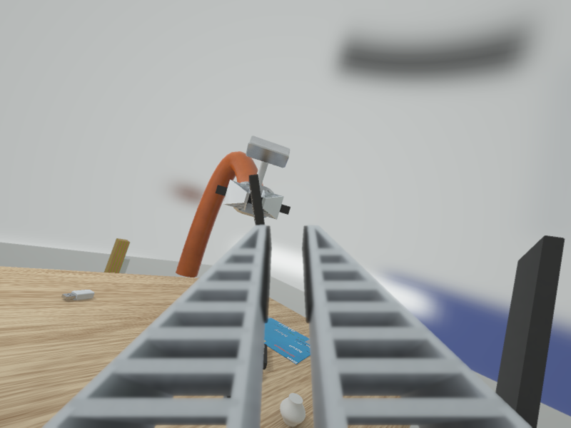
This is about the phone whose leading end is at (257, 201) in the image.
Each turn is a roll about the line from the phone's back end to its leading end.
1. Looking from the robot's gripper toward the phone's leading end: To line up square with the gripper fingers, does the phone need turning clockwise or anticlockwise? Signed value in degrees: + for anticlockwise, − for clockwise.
24

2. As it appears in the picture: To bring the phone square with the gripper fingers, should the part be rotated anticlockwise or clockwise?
clockwise

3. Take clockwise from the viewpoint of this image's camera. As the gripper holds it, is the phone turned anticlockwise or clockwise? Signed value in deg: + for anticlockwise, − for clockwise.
24
